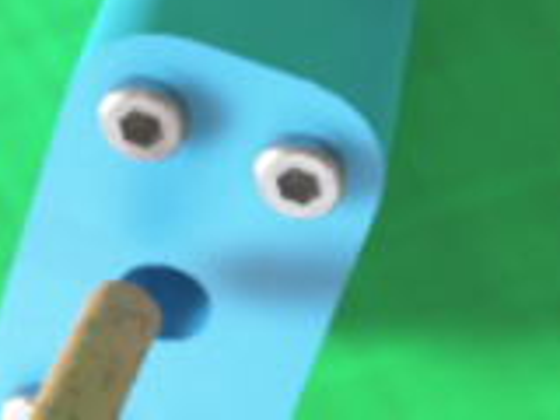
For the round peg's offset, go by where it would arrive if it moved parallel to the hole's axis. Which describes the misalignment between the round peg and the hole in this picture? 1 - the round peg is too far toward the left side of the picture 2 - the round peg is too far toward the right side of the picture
1

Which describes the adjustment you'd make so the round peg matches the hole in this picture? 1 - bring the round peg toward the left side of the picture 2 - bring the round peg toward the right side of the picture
2

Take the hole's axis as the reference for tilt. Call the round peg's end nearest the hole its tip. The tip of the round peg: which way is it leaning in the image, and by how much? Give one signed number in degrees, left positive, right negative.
-6°

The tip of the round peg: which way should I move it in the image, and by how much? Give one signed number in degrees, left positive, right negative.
6°

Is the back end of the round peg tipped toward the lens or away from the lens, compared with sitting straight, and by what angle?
Toward the lens, 3°

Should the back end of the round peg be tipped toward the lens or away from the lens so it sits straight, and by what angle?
Away from the lens, 3°

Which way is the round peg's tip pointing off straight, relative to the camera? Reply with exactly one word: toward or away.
away

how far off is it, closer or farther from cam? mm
closer, 2 mm

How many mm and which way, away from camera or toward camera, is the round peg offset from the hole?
2 mm toward the camera.

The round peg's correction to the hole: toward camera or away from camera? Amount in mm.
Away from camera, 2 mm.
